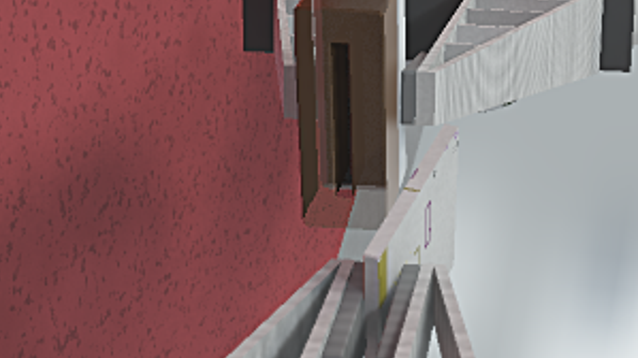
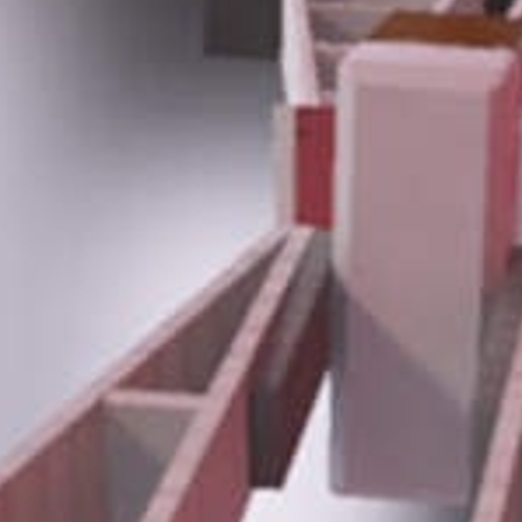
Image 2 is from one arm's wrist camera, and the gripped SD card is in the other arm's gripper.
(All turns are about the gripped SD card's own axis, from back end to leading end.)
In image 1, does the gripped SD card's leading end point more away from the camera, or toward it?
away

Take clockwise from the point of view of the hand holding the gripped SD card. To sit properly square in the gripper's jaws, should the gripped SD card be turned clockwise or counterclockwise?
counterclockwise

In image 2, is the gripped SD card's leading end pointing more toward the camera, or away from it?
toward

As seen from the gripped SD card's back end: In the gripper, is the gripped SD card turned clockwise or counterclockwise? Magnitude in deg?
2° clockwise

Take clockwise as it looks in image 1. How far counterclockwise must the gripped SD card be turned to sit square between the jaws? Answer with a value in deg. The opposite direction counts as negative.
2
